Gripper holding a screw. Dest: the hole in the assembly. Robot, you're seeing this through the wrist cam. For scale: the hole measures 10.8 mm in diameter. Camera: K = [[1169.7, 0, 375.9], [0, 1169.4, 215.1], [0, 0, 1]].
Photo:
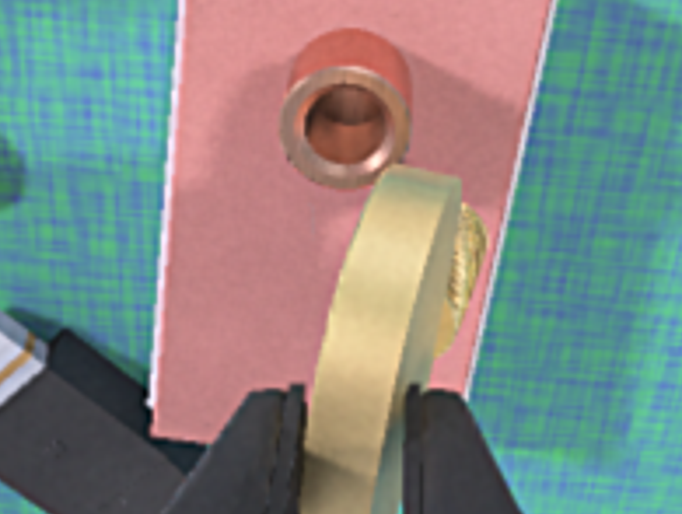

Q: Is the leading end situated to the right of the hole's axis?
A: yes
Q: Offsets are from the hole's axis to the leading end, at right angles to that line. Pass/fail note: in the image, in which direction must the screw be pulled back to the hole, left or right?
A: Left
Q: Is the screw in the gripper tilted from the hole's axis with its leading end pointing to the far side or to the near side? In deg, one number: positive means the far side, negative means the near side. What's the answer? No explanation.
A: 3.1
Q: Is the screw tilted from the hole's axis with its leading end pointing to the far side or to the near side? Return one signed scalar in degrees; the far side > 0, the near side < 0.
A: 3.1
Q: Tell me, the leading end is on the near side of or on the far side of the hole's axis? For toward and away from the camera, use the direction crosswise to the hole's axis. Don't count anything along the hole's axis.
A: far side
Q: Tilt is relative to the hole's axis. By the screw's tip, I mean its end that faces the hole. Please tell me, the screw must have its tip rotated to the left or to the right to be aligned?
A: To the left.
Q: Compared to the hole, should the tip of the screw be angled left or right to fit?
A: Left.
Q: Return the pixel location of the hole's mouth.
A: (344, 130)
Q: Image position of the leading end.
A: (447, 236)
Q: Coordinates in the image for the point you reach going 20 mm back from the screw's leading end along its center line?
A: (411, 317)
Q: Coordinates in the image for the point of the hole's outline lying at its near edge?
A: (345, 91)
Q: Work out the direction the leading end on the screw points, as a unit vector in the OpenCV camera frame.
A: [0.23, -0.39, 0.89]
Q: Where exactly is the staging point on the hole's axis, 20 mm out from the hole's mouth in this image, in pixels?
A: (335, 198)
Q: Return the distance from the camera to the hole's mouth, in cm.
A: 15.1 cm
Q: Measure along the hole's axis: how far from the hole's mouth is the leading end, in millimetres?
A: 20 mm
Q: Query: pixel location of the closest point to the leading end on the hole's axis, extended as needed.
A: (335, 198)
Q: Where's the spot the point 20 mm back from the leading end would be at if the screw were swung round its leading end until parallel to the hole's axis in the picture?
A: (452, 329)
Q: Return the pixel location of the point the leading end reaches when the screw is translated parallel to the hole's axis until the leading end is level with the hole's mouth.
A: (443, 165)
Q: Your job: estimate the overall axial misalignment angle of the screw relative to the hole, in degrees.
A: 12.2
